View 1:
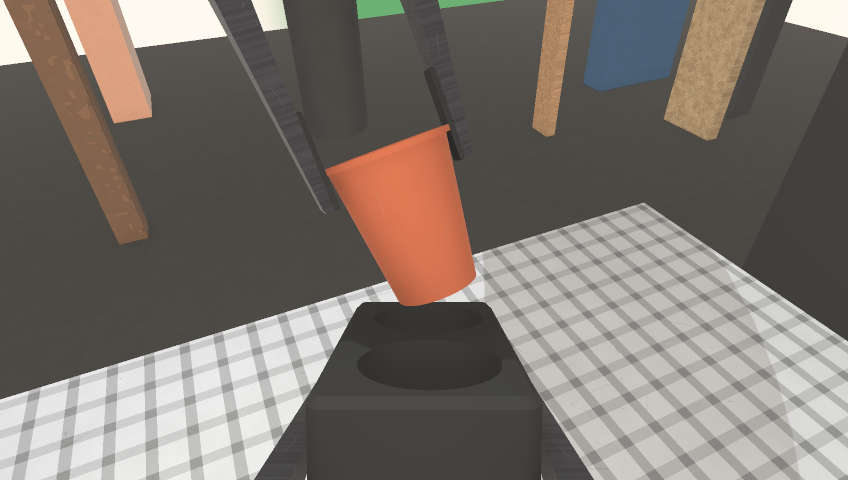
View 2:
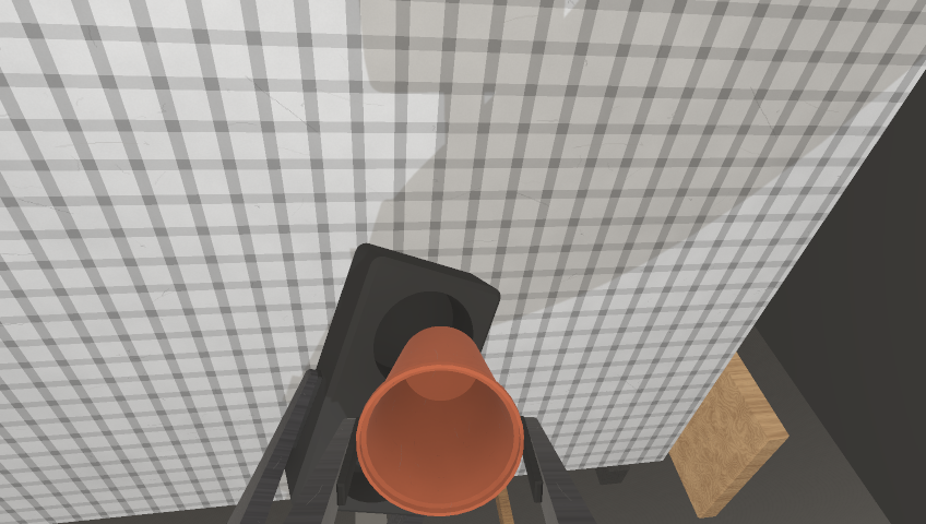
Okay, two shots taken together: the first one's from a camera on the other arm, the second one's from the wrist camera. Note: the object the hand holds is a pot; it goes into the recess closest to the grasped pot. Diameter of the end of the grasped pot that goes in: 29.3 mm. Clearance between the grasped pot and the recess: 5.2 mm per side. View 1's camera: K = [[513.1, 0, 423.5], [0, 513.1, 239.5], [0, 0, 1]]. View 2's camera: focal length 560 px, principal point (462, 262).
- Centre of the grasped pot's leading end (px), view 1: (437, 286)
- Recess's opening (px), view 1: (428, 317)
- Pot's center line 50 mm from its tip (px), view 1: (387, 153)
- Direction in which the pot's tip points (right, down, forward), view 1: [0.34, 0.92, 0.20]
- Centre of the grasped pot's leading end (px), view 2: (440, 364)
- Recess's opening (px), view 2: (425, 341)
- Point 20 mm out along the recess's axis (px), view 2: (444, 362)
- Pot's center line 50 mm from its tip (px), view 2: (440, 438)
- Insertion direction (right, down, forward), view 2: [-0.39, -0.23, 0.89]
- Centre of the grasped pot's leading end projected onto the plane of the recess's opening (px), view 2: (429, 352)
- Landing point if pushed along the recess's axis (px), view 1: (437, 319)
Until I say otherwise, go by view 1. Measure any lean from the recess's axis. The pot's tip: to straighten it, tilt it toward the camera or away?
Toward, by 7°.
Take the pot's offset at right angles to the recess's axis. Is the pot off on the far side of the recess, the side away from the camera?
No
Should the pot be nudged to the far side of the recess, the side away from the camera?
Yes
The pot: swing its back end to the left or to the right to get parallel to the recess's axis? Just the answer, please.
Right
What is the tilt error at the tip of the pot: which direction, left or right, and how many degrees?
Right, 20°
